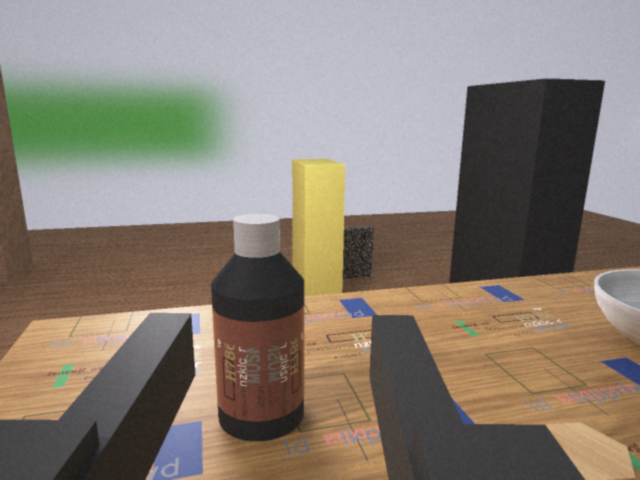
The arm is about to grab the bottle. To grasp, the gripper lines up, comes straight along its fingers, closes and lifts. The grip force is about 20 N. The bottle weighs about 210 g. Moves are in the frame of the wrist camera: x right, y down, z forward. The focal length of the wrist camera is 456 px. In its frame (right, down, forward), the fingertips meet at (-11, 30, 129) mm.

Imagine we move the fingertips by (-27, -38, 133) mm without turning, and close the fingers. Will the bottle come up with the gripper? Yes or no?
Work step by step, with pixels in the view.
Open fingertips: (211, 225) and (298, 226)
Their height above the table: 137 mm
Way in: clear.
Between the pads: nothing. They close 4 mm short of it.
Answer: No
